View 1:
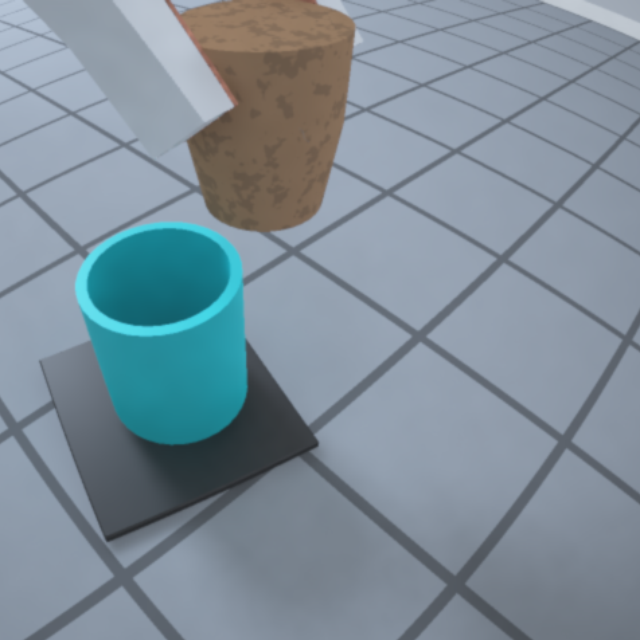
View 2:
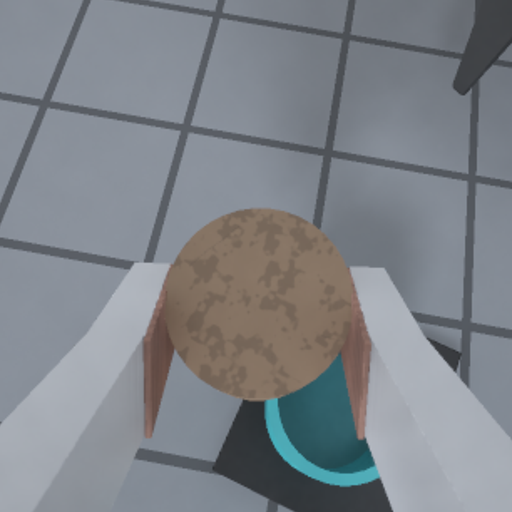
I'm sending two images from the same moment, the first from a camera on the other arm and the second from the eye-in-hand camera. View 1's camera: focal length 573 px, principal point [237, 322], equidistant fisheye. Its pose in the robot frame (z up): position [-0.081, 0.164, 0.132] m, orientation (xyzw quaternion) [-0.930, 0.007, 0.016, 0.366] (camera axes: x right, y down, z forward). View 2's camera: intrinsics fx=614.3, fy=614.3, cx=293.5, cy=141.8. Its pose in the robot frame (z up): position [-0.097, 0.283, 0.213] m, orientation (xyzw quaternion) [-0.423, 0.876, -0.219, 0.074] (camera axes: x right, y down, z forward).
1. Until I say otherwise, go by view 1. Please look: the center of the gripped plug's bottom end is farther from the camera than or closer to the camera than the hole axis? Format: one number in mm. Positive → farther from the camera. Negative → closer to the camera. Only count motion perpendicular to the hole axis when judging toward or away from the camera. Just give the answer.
6.1
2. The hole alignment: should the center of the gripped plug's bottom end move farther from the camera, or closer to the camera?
Closer
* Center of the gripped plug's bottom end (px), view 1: [263, 196]
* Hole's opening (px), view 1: [157, 272]
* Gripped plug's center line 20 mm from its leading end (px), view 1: [262, 114]
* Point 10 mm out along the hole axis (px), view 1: [151, 238]
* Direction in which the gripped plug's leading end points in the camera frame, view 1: [0.04, 0.68, 0.73]
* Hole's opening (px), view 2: [343, 399]
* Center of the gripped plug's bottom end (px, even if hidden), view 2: [258, 333]
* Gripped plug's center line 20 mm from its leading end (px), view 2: [259, 317]
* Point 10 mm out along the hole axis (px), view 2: [348, 396]
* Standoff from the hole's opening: 14.2 mm
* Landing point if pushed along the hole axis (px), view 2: [258, 342]
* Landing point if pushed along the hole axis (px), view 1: [263, 246]
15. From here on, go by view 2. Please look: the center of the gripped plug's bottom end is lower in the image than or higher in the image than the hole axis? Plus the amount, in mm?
13.5 mm higher
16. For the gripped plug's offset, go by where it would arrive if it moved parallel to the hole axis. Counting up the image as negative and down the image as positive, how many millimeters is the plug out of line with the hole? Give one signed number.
-13.5 mm
